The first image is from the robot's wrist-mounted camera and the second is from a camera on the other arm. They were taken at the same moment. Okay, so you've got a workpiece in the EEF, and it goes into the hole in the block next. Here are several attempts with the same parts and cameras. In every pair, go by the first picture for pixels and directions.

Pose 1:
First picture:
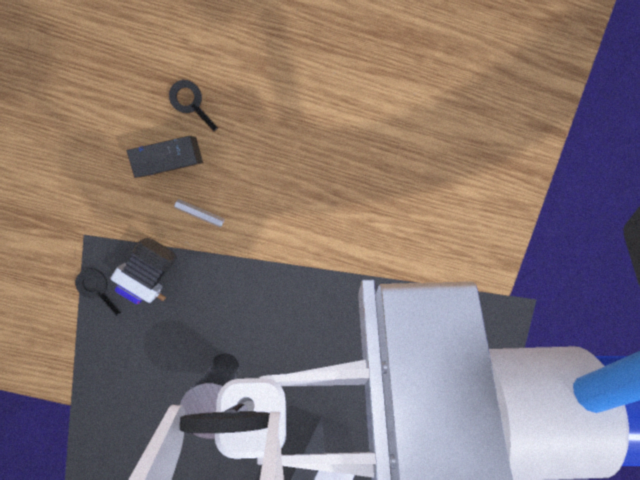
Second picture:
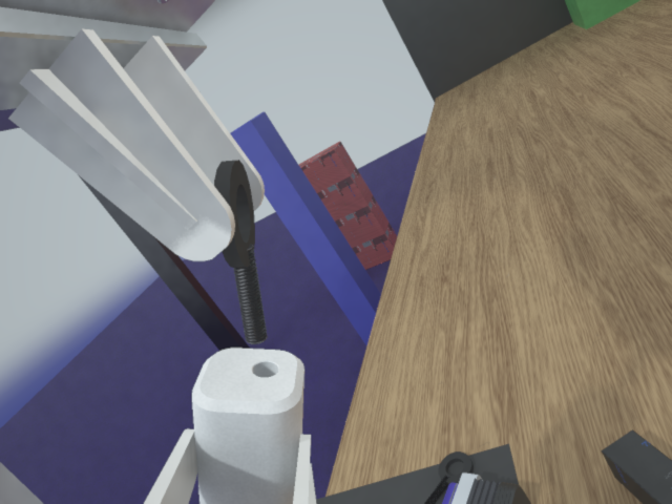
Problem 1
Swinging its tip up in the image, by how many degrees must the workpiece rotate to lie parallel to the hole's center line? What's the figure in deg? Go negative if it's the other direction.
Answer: -7.7
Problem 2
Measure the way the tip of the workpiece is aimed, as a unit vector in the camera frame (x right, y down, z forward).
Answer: [-0.04, 0.29, 0.96]

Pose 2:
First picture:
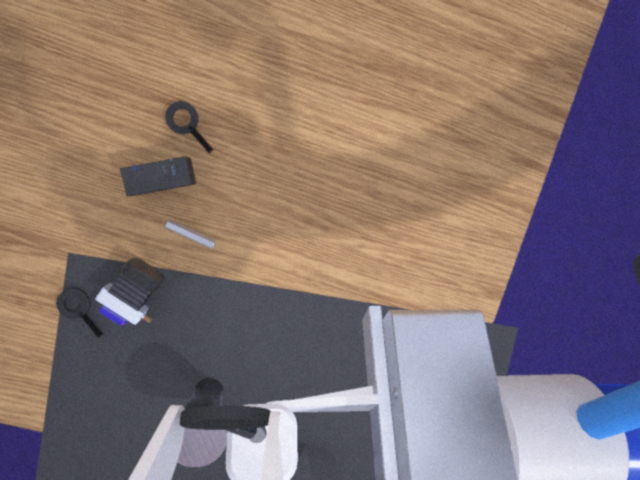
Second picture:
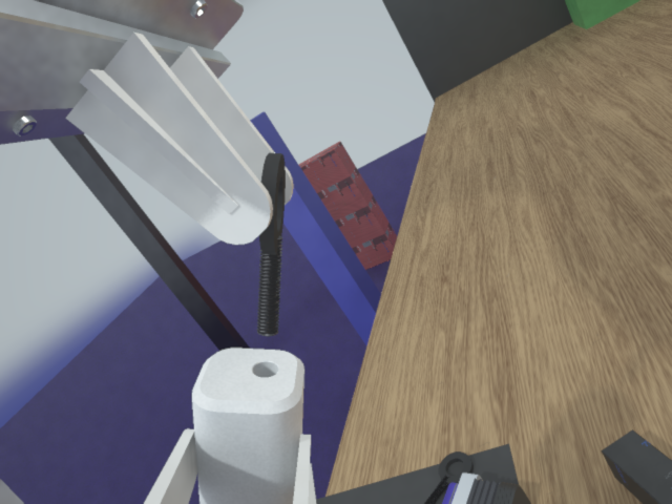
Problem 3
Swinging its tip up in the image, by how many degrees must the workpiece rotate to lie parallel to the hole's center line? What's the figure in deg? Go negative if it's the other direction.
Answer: 0.5
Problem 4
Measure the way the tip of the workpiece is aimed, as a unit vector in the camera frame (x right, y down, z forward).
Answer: [0.06, 0.47, 0.88]

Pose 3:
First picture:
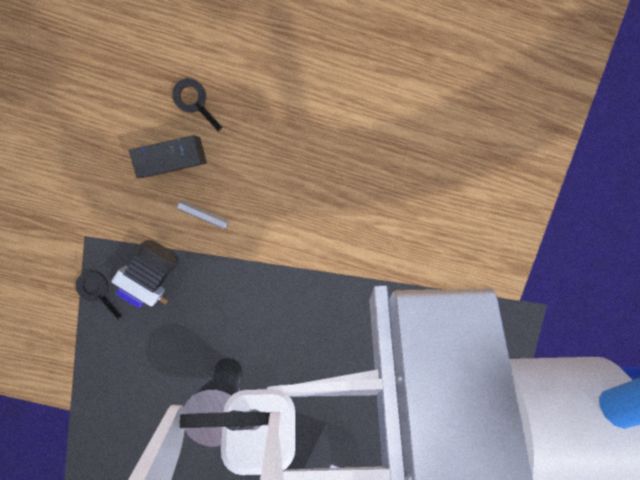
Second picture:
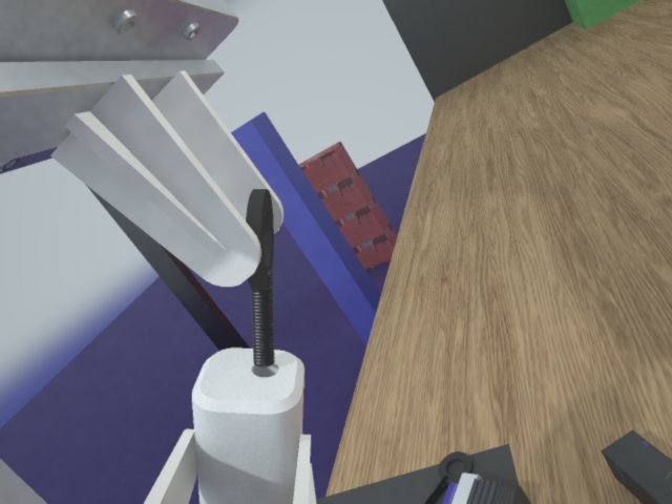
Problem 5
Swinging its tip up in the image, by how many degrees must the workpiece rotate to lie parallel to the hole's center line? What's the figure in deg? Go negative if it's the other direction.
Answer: -2.3
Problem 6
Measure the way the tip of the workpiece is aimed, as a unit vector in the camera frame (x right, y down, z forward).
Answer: [0.06, 0.38, 0.92]

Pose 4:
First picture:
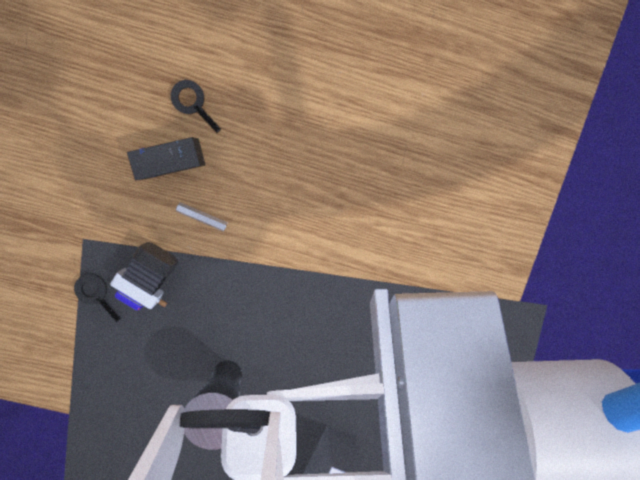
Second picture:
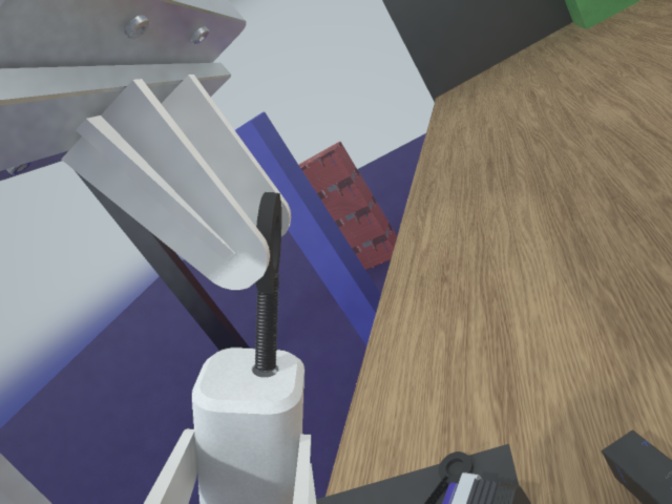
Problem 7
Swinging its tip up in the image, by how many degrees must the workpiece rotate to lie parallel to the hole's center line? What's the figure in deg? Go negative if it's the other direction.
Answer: 0.2
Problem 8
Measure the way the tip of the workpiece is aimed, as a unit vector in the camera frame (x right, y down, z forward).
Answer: [0.10, 0.42, 0.90]

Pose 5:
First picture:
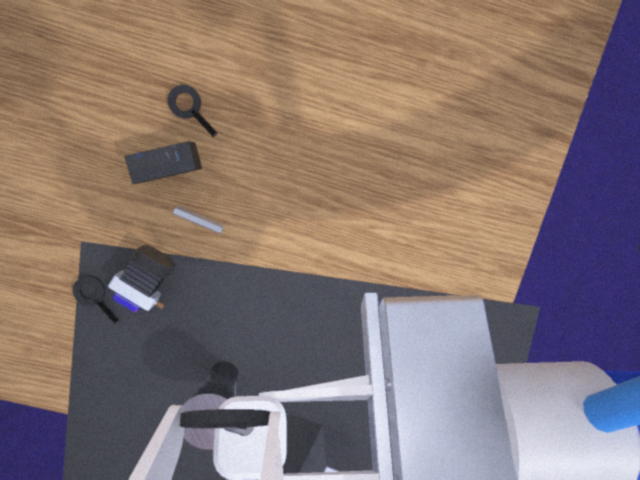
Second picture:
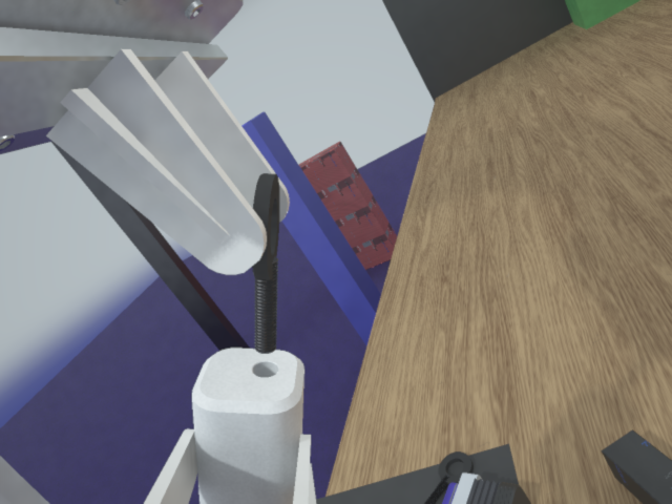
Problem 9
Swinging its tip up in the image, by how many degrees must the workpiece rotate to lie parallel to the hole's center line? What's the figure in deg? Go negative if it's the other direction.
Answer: 0.5
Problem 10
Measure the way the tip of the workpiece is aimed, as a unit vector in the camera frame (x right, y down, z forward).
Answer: [-0.05, 0.43, 0.90]
